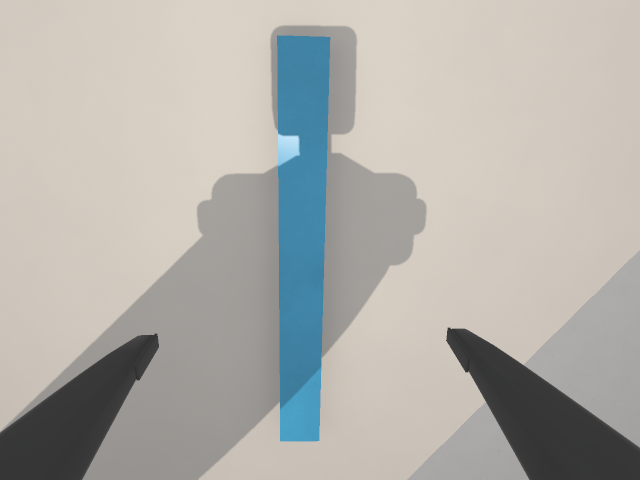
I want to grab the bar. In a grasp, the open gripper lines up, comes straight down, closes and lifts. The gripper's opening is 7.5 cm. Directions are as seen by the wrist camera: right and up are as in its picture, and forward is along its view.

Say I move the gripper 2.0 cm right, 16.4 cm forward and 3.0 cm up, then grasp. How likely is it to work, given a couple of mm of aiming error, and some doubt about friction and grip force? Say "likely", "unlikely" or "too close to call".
unlikely

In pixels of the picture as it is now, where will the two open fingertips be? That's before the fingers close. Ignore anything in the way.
(287, 234) and (402, 232)

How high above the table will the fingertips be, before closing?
0.8 cm
